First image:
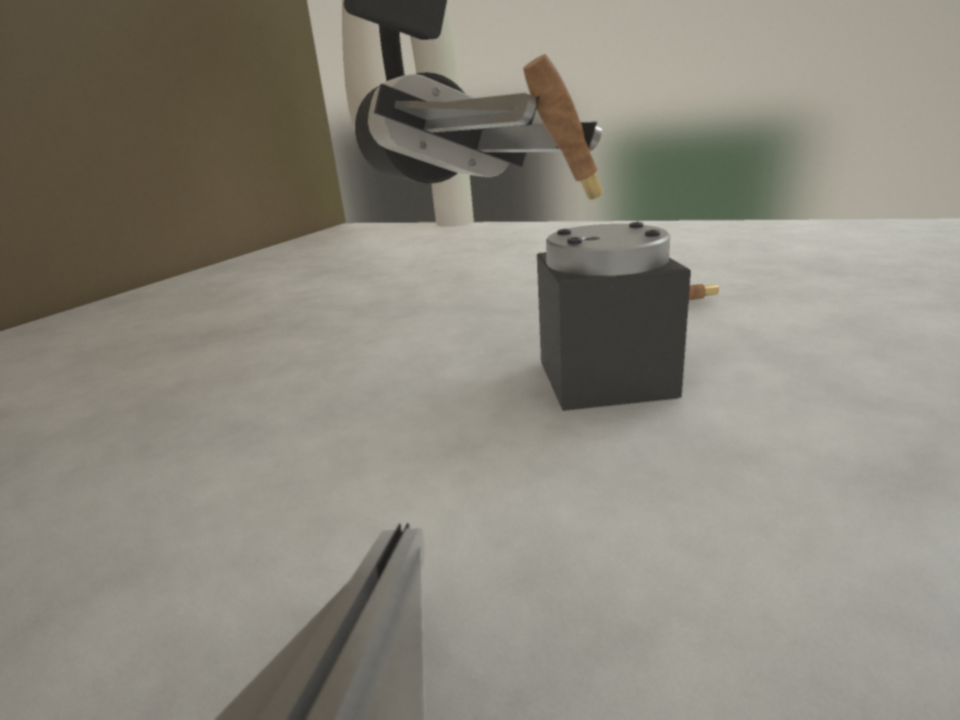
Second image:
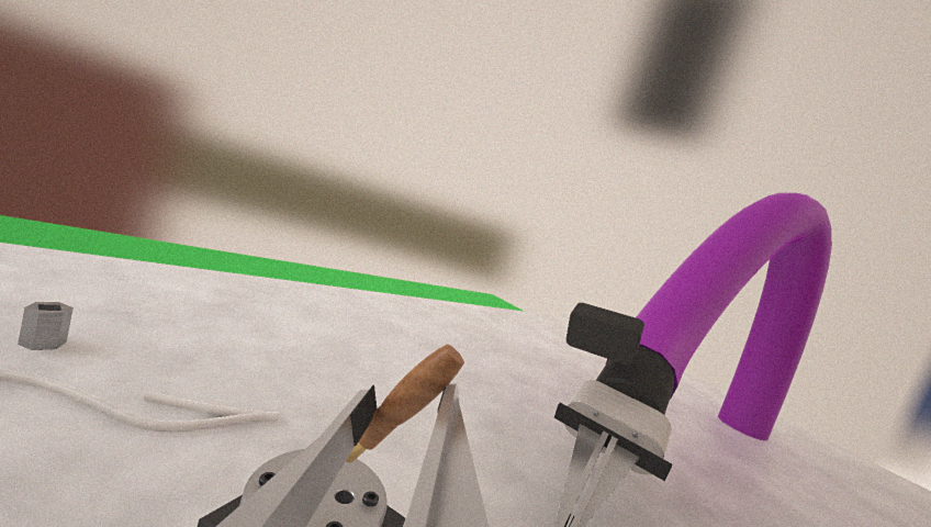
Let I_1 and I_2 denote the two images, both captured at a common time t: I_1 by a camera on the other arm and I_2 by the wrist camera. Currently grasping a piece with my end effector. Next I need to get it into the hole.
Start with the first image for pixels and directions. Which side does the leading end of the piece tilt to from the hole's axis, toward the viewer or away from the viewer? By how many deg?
Away, 17°
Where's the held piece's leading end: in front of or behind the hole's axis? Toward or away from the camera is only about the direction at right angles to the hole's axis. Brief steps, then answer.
The first image: leading end at x=595, y=195, hole at x=591, y=238
The second image: leading end at x=347, y=455, hole at x=344, y=496
Let g be the gap along the axis, d the offset away from the first image's camera, and s the offset to the right in the first image
s ≈ 2.1 mm
In the first image it looks 19.4 mm out along the axis: 0.98 g + 0.2 d = 19.4
In the second image it looks -3.8 mm across the axis (right is positive): -0.7 d - 0.71 s = -3.8
Solving: g = 19.1 mm, d = 3.3 mm
=> Behind
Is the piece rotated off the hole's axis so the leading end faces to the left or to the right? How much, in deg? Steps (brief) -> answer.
Leading end at x=595, y=195
50 mm back along its center line: x=548, y=92
If it were straight, that would be at x=596, y=73
The difference has a component of 47.1 px to the left
At about 2.43 px/mm, that's 47.1 / 2.43 = 19.4 mm
Its rear end leans asin(19.4 / 50) = 23° that way, so its leading end points to the right
=> Right, 23°
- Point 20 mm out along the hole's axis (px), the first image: x=591, y=194
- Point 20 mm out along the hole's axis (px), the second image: x=357, y=454
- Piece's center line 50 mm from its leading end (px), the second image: x=432, y=375
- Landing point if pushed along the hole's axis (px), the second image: x=335, y=495
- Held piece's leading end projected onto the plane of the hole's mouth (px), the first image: x=595, y=236
